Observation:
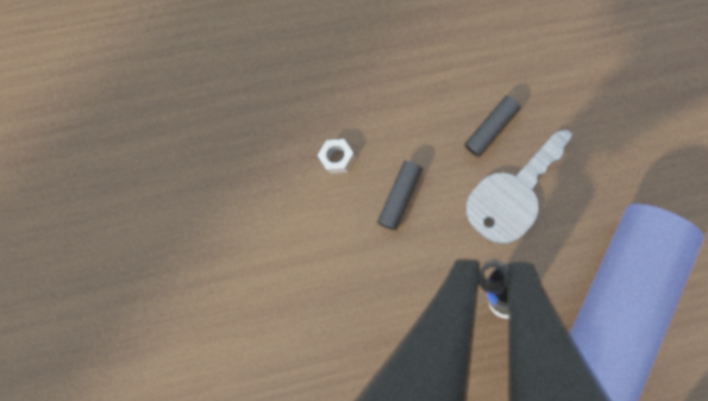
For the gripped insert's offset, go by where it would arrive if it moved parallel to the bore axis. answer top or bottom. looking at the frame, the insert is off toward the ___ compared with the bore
top

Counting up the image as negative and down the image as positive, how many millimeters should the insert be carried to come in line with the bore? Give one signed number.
+4 mm

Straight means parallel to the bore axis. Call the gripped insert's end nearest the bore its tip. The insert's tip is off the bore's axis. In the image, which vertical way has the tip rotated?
Up

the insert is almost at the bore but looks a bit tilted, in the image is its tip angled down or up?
its tip is angled up.

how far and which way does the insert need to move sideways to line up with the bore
4 mm right

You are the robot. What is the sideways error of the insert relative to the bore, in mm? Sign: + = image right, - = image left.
-4 mm
